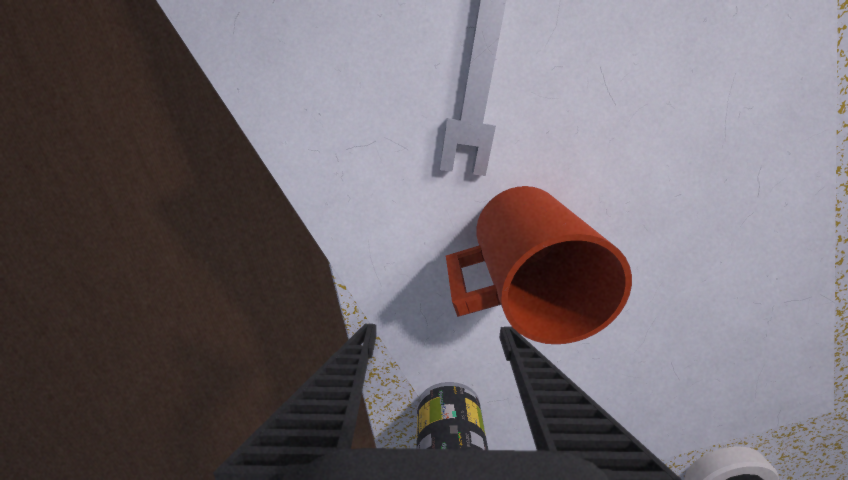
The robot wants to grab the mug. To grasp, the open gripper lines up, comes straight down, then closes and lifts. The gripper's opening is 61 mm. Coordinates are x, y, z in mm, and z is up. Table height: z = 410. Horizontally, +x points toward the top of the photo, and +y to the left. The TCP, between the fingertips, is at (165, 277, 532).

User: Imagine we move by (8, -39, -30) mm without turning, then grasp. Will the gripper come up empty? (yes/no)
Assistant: no

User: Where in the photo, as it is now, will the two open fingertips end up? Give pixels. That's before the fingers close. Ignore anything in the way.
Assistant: (451, 284) and (558, 286)
